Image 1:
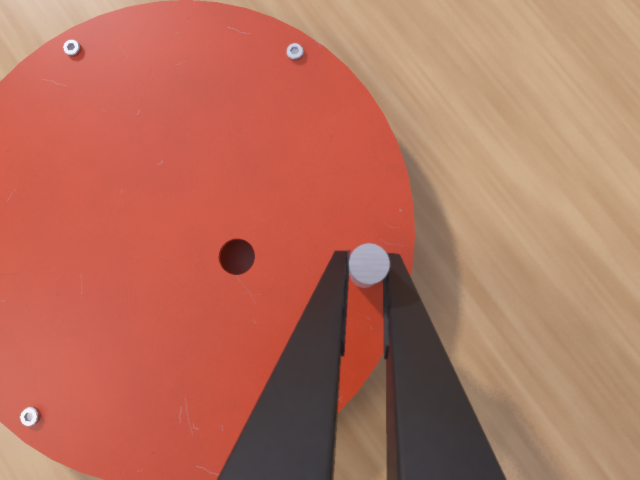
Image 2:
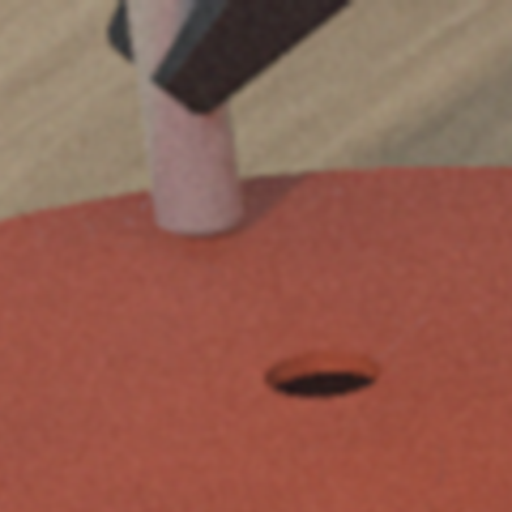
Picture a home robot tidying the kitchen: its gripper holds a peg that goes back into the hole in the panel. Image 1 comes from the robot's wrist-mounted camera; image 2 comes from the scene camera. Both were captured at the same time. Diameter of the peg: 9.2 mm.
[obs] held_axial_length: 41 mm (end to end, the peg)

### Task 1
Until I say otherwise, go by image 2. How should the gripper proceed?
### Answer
Move the peg 10.5 mm right and 39.3 mm closer to the camera. Then slide it straight in.
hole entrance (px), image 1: (236, 256)
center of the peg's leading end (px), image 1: (364, 272)
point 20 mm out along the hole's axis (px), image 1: (220, 250)
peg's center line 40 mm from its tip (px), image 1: (369, 263)
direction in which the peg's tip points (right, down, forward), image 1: [0.05, 0.13, 0.99]
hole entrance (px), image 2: (323, 374)
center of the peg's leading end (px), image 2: (199, 216)
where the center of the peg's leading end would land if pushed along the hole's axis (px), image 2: (201, 232)
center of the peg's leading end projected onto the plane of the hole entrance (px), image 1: (364, 273)
